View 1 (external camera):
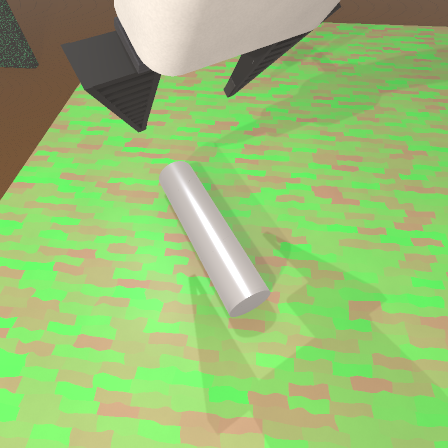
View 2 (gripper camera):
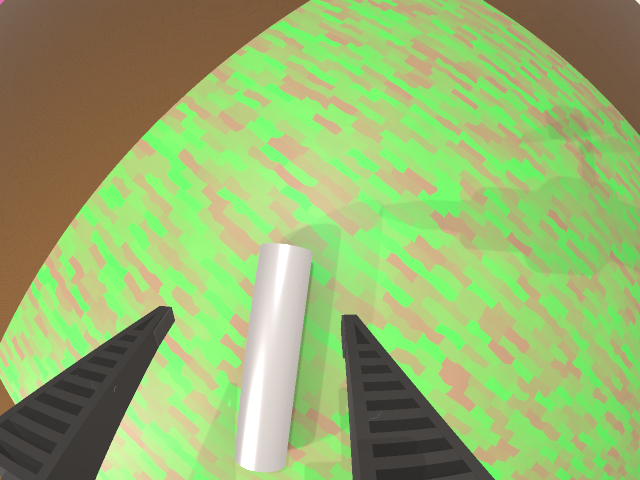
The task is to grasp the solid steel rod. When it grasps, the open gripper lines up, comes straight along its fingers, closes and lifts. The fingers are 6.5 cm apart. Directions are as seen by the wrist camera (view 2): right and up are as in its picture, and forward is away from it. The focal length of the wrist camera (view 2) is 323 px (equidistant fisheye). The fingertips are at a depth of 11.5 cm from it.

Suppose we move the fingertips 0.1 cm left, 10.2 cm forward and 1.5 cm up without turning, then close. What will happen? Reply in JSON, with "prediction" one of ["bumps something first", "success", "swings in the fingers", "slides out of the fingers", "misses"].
{"prediction": "slides out of the fingers"}
